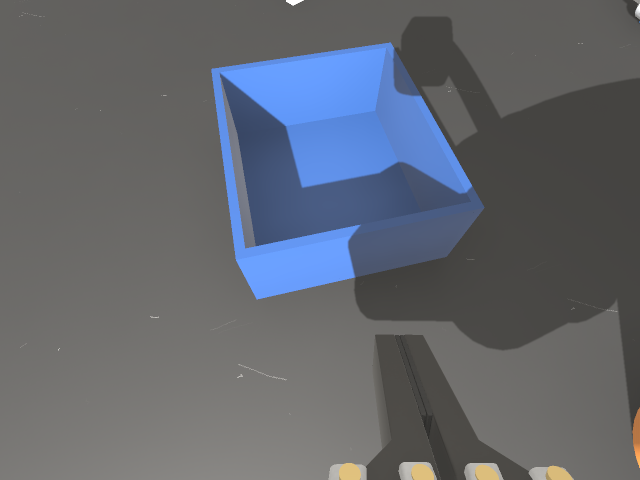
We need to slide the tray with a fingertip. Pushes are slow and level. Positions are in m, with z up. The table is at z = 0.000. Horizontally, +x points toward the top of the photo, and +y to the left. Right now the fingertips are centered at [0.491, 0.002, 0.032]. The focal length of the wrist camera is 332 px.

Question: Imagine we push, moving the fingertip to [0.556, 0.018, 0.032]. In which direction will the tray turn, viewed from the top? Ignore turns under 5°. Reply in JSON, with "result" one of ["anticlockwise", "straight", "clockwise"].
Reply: {"result": "straight"}

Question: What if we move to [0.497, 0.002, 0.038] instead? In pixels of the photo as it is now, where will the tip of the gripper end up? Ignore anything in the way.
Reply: [398, 333]

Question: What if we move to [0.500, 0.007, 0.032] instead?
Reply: [382, 330]

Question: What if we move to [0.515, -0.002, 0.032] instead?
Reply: [401, 291]

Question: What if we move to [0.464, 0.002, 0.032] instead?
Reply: [406, 440]

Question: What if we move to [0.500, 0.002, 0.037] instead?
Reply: [397, 327]

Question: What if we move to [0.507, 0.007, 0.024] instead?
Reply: [376, 318]
